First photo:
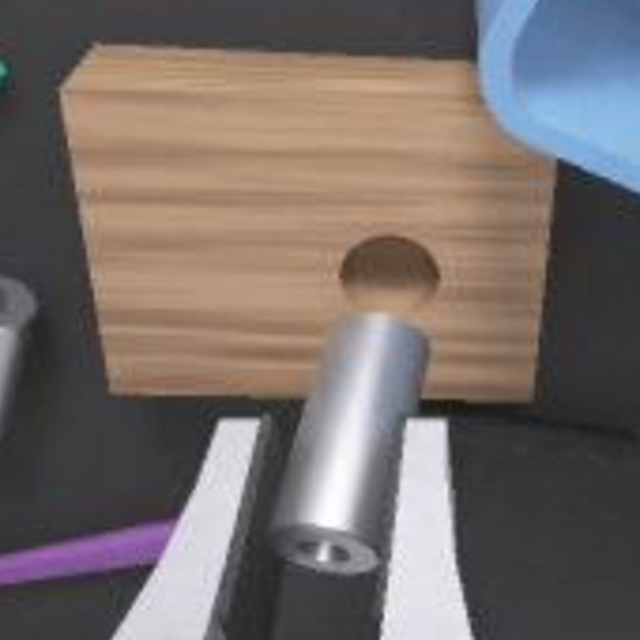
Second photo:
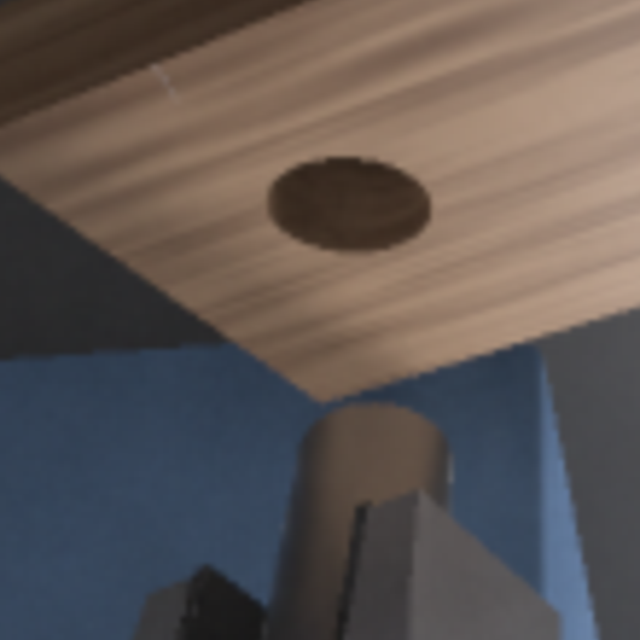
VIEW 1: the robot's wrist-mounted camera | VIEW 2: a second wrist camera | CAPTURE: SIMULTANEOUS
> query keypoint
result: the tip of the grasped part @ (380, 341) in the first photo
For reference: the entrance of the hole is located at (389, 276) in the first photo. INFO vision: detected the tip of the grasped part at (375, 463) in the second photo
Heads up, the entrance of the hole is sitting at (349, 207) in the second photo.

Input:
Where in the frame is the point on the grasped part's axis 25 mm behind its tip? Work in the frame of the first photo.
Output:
(325, 543)
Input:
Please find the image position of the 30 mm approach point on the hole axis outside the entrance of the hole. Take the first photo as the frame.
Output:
(374, 426)
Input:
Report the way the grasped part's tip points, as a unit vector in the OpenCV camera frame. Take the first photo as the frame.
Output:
[0.14, -0.75, 0.65]
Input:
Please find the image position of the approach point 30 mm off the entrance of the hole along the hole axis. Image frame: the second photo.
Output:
(326, 532)
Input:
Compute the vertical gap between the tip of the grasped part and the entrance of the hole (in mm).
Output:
22 mm
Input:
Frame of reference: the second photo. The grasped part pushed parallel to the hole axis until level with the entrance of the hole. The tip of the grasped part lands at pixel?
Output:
(387, 241)
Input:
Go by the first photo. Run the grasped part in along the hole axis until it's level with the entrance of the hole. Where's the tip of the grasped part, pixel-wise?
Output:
(390, 241)
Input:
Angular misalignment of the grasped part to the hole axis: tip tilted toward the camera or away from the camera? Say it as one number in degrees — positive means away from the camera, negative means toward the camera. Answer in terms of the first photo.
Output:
-20
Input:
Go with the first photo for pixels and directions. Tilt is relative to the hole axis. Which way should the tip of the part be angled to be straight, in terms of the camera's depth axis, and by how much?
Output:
Away from the camera, 20°
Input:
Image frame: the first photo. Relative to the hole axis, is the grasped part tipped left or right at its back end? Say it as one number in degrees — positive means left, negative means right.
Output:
+8
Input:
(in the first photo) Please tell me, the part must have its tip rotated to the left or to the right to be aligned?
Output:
To the left.
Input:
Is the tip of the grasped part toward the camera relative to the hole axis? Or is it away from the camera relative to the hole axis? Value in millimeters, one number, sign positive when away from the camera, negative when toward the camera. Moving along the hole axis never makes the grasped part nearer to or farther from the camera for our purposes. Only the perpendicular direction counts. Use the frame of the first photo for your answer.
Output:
-6
